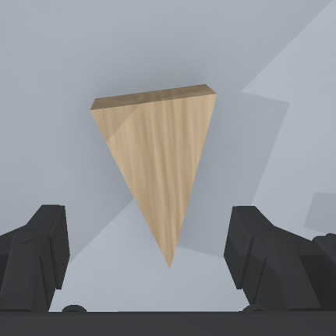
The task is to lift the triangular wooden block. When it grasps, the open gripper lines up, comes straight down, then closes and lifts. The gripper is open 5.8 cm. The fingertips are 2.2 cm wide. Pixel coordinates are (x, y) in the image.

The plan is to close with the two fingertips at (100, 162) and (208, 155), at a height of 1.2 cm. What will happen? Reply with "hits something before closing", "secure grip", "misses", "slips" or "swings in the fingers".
secure grip
